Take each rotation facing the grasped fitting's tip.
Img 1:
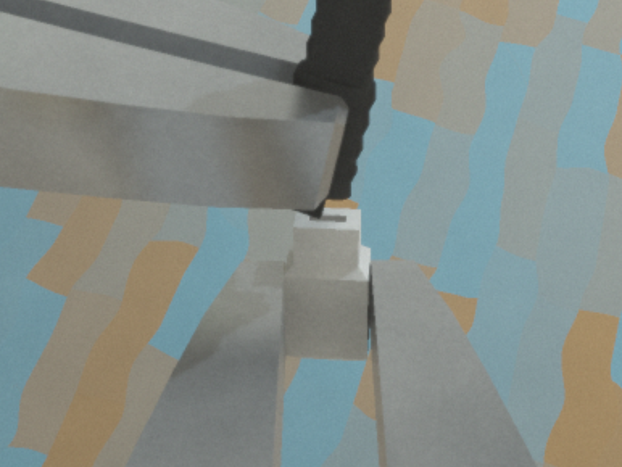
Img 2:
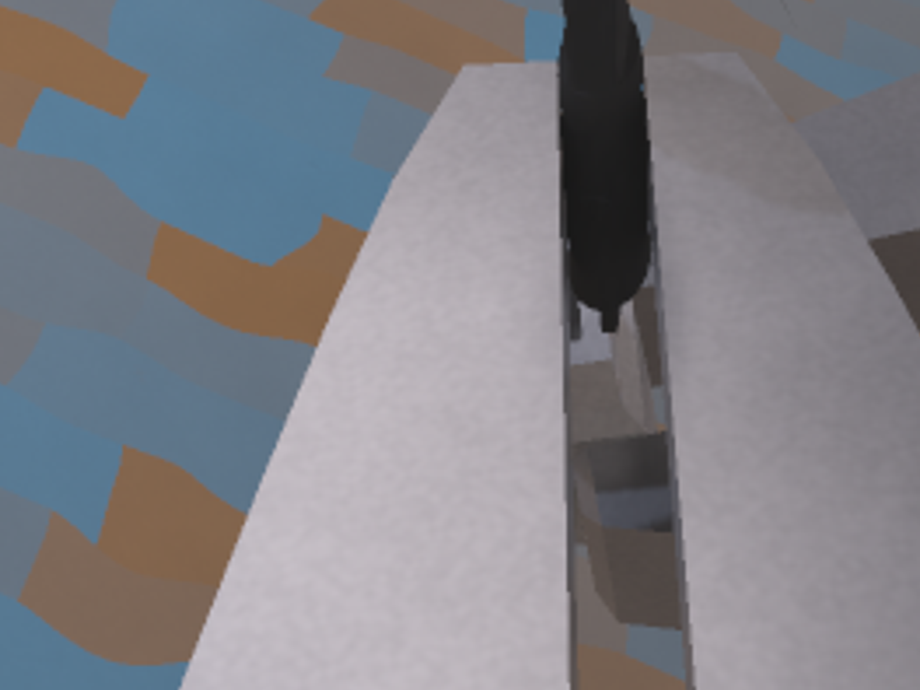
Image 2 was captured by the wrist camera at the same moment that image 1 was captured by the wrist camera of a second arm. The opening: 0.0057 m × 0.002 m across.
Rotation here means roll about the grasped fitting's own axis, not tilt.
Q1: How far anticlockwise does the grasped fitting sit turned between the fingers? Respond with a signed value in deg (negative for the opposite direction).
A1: 8
